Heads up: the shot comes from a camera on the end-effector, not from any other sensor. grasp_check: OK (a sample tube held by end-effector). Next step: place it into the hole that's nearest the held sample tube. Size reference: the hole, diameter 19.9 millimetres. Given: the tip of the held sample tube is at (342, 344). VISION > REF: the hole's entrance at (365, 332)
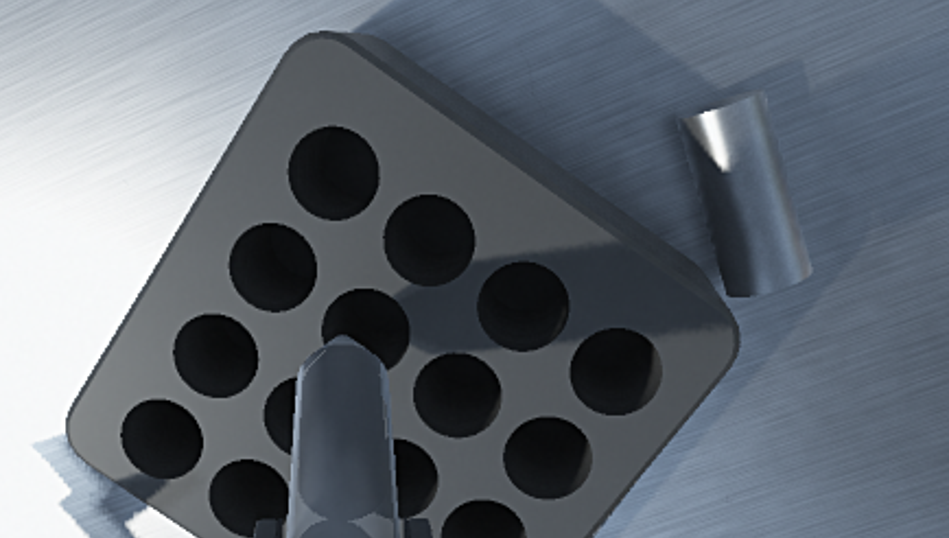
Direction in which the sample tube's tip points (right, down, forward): [-0.04, -0.53, 0.85]

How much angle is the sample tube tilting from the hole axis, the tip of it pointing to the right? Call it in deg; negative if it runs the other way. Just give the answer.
-9
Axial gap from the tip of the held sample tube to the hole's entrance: 10.4 mm
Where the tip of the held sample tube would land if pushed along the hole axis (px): (350, 333)

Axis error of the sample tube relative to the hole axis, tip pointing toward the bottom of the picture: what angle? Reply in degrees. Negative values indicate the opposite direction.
-14

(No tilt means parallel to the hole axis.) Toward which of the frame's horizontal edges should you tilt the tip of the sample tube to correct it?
Toward the bottom edge
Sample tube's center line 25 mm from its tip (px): (343, 406)
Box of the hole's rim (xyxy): [321, 288, 410, 375]
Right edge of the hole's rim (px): (410, 333)
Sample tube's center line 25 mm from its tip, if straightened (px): (320, 376)

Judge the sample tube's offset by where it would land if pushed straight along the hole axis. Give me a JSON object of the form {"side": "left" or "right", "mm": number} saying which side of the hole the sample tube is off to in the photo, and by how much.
{"side": "left", "mm": 3.4}

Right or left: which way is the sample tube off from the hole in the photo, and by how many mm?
Left, 3.4 mm
